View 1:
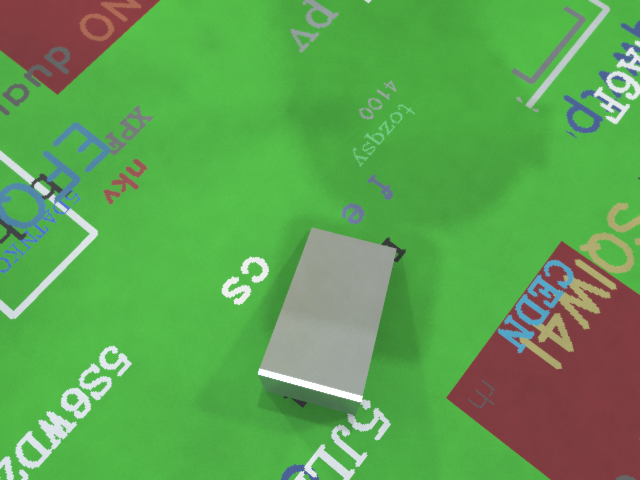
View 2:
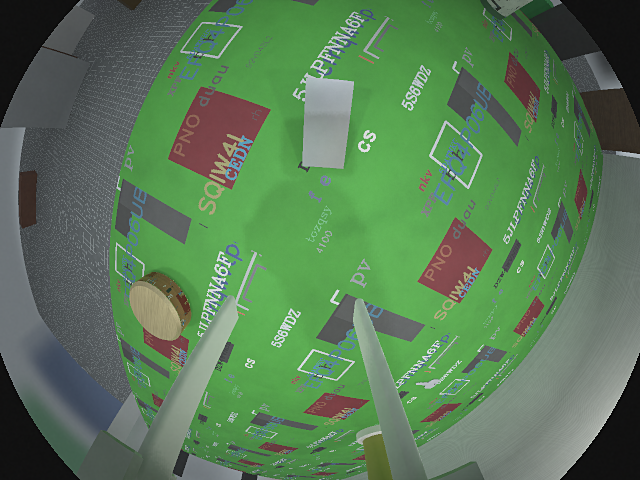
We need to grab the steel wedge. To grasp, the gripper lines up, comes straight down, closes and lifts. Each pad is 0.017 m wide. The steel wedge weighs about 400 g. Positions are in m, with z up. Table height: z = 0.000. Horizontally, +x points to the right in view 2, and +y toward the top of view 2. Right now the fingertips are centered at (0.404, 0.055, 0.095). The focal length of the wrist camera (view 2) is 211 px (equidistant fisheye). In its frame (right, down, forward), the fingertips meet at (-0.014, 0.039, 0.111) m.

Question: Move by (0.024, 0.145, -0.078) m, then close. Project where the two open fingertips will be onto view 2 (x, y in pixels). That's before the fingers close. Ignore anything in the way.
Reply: (289, 93) and (367, 97)

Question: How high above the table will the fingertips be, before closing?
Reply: 0.017 m

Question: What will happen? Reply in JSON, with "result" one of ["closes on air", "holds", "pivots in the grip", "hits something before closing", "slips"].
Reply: {"result": "holds"}
